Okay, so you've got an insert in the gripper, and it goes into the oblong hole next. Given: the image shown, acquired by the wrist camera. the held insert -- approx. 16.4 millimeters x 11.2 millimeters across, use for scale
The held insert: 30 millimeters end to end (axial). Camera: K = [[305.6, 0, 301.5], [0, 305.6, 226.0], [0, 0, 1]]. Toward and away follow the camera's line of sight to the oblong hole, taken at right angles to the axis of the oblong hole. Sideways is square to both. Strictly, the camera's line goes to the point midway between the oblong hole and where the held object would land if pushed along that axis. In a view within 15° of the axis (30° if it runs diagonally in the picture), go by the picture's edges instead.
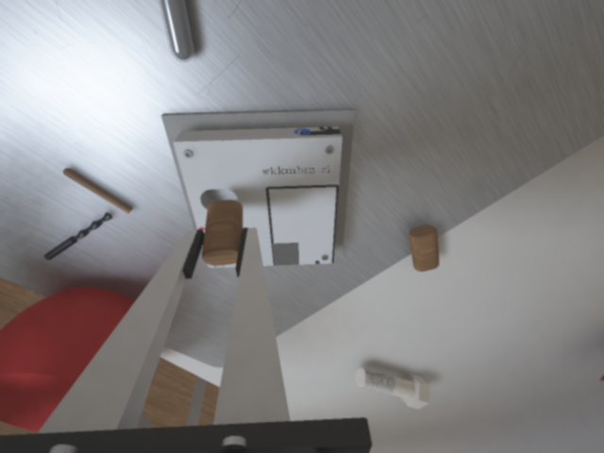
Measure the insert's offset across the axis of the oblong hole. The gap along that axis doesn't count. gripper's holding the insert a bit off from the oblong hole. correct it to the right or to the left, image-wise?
to the left
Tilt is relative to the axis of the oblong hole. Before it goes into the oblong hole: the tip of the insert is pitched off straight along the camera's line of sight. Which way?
Toward the lens
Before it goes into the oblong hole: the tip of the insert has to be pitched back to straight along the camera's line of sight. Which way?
Away from the lens
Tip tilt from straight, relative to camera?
5.9° toward the camera.
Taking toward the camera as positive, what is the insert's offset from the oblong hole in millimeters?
2.8 mm
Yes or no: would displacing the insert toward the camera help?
No
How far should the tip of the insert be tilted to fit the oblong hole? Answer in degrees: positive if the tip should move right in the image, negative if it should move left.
+8.2°
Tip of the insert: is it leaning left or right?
Left.
